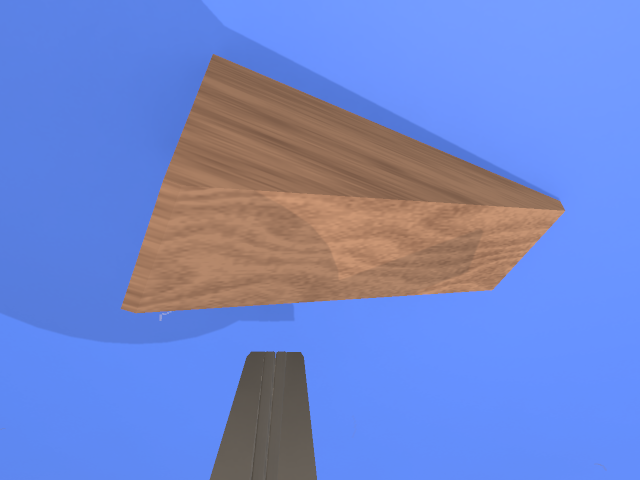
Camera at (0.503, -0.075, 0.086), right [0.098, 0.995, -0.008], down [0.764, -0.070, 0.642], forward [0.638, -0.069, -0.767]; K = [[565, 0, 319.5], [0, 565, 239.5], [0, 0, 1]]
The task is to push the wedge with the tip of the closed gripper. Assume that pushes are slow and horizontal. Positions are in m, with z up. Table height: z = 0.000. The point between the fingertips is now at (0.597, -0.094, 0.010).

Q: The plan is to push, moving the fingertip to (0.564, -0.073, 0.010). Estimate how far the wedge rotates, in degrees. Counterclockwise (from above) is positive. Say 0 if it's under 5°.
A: 22

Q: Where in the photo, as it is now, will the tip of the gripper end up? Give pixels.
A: (372, 228)

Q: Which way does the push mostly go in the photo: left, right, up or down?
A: up
